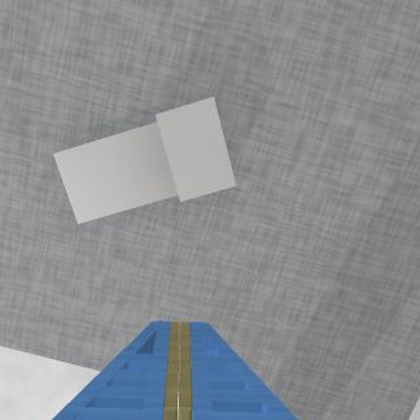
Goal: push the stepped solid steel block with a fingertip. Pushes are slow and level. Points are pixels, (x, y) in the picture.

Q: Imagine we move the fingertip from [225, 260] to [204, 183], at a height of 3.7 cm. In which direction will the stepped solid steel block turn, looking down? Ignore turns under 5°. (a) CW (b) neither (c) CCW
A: c

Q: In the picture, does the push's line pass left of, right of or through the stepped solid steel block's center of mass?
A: Right of it

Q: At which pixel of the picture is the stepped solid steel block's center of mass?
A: [168, 159]

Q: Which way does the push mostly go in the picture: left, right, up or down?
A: up
